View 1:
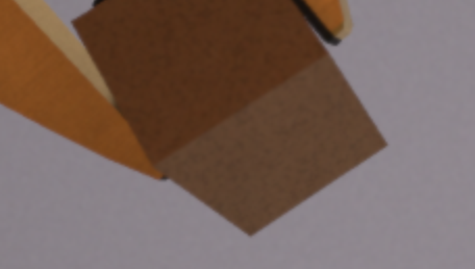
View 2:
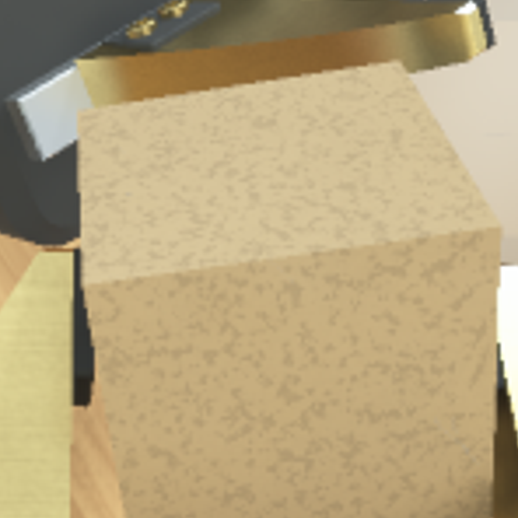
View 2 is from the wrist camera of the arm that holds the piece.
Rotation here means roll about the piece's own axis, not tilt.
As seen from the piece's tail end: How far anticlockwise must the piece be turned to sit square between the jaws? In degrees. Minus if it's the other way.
-12
